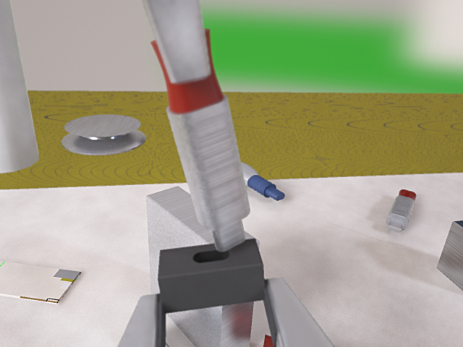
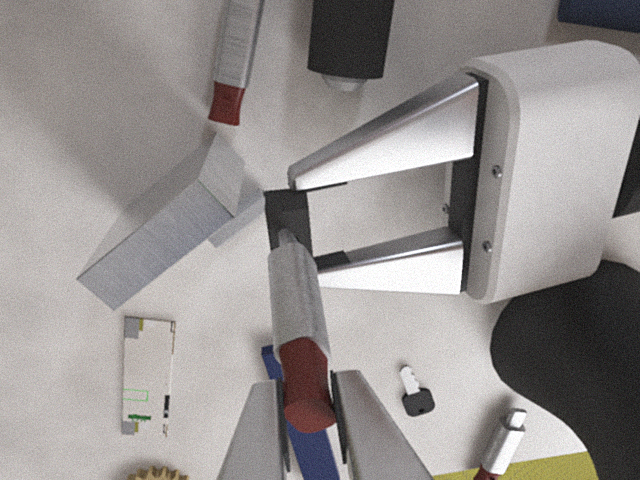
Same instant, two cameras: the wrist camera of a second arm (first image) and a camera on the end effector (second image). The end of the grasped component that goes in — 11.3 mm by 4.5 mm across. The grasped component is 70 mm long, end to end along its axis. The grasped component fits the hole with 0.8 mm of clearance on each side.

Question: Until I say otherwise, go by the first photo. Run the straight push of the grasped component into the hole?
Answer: No. Swing the grasped component's back end 7.5 deg to the right and 2.1 deg further from the camera, pivoting on its leading end. Roll it 21.6 deg clockwise, as seen from its back end. Shift the grasped component 7.3 mm to the left and 0.6 mm nearer to the camera. Then push it straight in.

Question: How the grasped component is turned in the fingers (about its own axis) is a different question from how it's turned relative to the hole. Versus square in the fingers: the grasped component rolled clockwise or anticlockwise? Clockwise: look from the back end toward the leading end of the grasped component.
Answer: Anticlockwise
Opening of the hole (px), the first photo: (211, 256)
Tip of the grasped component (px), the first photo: (231, 243)
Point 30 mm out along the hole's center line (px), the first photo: (202, 179)
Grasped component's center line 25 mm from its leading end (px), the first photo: (216, 182)
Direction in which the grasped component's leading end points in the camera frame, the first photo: [0.19, 0.86, 0.47]
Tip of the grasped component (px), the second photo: (289, 239)
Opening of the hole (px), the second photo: (291, 250)
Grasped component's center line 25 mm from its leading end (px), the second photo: (295, 289)
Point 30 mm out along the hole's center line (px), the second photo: (295, 302)
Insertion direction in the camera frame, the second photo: [-0.08, -0.54, 0.84]
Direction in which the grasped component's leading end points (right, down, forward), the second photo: [-0.12, -0.64, 0.76]
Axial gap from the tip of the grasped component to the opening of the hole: 4.0 mm
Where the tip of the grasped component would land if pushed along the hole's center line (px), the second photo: (288, 233)
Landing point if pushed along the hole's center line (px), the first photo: (231, 252)

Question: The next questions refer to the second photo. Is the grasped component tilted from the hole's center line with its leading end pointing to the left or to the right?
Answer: Left

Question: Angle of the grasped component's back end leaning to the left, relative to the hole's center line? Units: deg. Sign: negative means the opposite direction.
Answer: -2.1
